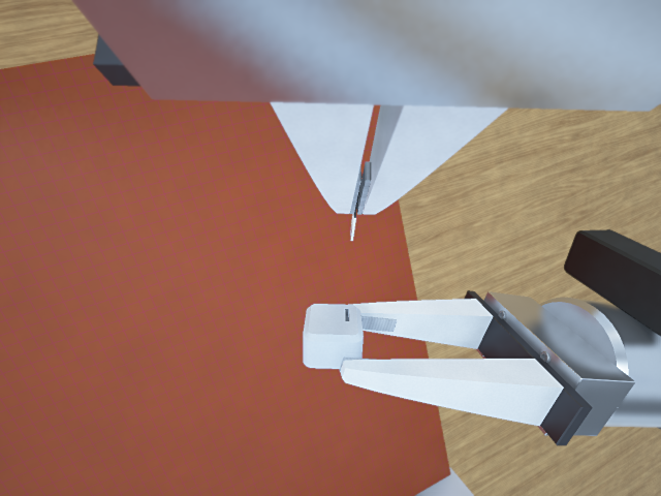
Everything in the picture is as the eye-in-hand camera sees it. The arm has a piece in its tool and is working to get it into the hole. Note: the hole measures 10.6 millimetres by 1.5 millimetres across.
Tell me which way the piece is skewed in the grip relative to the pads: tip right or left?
Left
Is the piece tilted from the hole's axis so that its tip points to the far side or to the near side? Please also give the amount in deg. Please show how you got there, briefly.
If it were straight, the piece would be seen about 69° from end-on
It's seen about 69° from end-on
Its tail end leans 69 - 69 = 0°
Final answer: 0°
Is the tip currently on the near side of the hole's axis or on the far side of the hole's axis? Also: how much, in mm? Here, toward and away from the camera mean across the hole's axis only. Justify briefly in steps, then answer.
Tip at (351, 236), hole at (347, 314)
Gap along the axis ≈ 37.0 mm
Pushed straight in, it lands at (347, 310)
Its miss has a component of 3.8 px to the far side
Scale that way ≈ 1.18 px/mm
Offset = 3.8 / 1.18 = 3.2 mm
Final answer: Far side, 3.2 mm
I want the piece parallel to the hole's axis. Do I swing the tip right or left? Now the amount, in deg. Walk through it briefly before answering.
Tip at (351, 236)
10 mm back along its center line: (354, 214)
If it were straight, that would be at (352, 213)
The difference has a component of 2.2 px right
At about 2.4 px/mm, that's 2.2 / 2.4 = 0.9 mm
Its tail end leans asin(0.9 / 10) = 5° that way, so its tip points left
Final answer: Right, 5°
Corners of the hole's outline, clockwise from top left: (345, 308), (348, 308), (349, 321), (345, 321)
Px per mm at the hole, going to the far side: 1.2
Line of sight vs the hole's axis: 57°
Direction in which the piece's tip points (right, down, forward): [-0.11, 0.92, 0.39]
